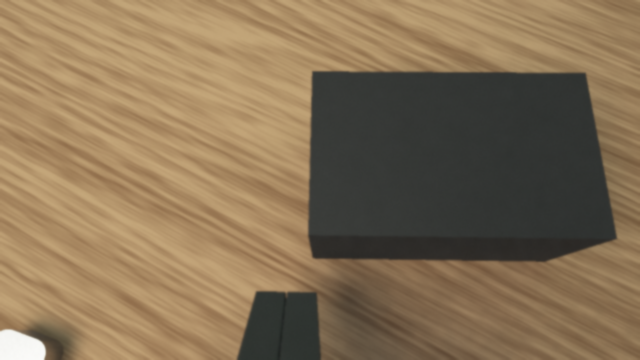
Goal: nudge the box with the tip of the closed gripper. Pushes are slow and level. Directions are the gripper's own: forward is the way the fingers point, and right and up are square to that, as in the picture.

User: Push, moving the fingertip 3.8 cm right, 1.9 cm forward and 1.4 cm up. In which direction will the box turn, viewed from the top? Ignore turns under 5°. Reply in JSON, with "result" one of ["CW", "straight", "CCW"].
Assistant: {"result": "straight"}
